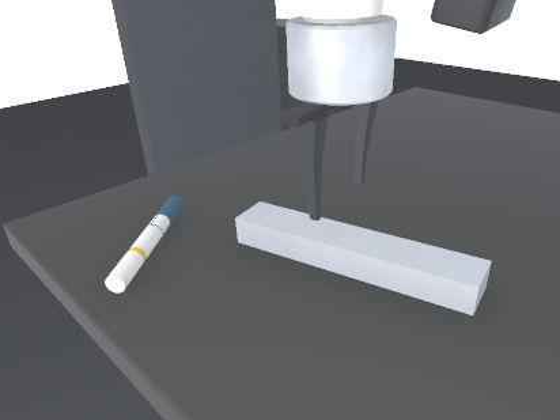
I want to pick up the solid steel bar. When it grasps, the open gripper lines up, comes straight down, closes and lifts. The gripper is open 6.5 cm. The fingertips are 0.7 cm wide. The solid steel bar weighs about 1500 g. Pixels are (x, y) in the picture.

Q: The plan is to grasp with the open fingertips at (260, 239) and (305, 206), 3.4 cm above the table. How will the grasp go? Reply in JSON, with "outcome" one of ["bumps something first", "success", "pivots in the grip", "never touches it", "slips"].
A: {"outcome": "never touches it"}
